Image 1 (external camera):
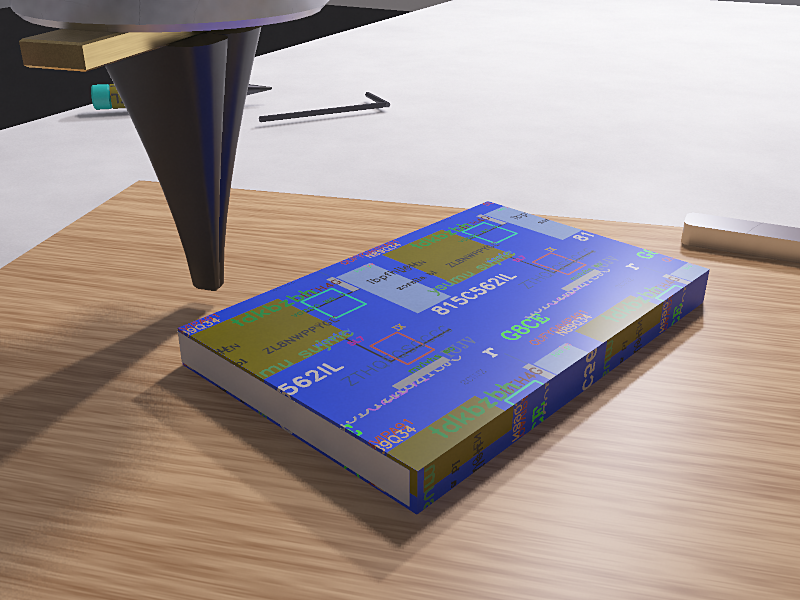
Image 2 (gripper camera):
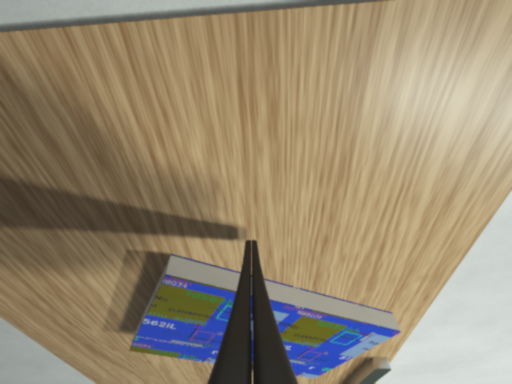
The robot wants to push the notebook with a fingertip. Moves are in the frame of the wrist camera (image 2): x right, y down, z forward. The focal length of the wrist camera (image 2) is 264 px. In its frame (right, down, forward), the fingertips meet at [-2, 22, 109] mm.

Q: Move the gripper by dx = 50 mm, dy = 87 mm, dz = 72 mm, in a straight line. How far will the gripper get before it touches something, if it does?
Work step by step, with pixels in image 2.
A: Path of the gripper's tip: [251, 245] to [326, 350]
Height above the table: 5 mm to 5 mm
After 33 mm, a finger hits the notebook at [275, 302].
Answer: About 33 mm

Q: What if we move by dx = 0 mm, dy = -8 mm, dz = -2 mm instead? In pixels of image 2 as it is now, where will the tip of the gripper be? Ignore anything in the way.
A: [251, 226]
